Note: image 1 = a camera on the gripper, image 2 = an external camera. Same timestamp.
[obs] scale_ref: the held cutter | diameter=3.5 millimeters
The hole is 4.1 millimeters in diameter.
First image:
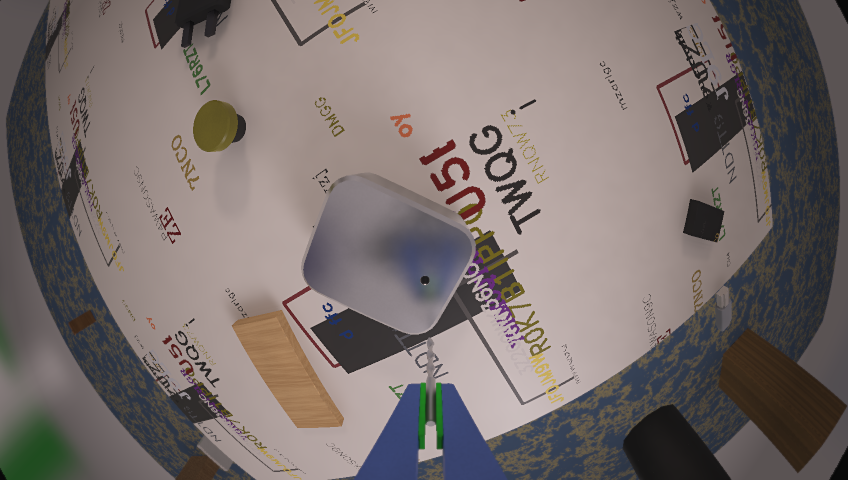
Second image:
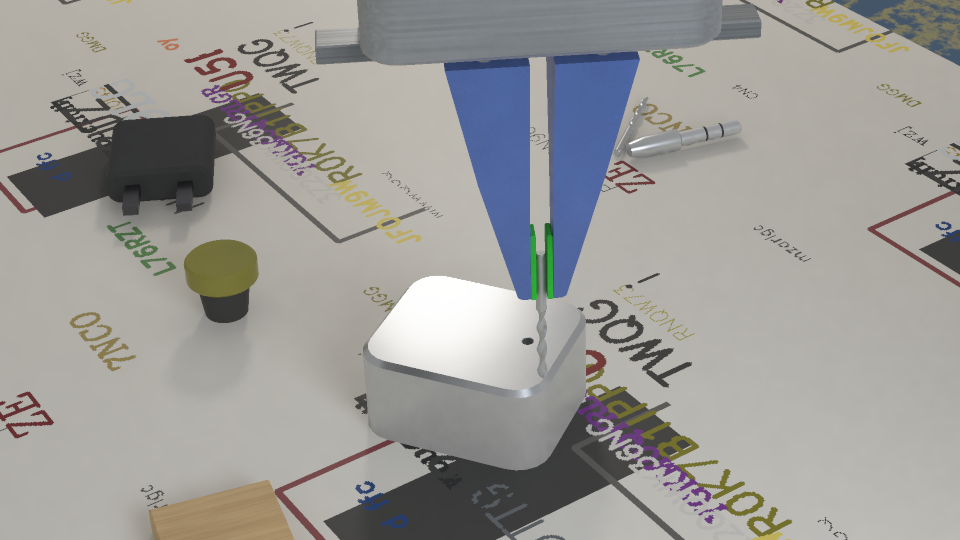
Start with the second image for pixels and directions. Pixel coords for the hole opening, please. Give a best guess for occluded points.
(527, 341)
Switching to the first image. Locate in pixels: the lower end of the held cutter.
(430, 340)
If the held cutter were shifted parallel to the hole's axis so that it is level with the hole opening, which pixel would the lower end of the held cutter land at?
(430, 333)
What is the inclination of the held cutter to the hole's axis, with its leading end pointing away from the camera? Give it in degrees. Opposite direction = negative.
0
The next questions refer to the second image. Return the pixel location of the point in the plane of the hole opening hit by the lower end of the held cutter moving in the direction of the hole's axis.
(542, 388)
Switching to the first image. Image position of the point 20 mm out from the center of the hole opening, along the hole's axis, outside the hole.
(424, 301)
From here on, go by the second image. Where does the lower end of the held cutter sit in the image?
(542, 376)
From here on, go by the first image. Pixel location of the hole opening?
(424, 280)
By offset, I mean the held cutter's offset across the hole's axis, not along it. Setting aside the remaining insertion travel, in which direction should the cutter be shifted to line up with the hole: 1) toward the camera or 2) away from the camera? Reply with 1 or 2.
1
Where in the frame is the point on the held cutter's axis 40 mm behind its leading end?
(430, 403)
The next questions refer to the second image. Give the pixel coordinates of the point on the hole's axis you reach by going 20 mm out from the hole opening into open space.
(526, 293)
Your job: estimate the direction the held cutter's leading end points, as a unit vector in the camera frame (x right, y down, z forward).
[0.03, 0.83, 0.56]
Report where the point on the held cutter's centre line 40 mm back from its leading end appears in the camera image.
(540, 276)
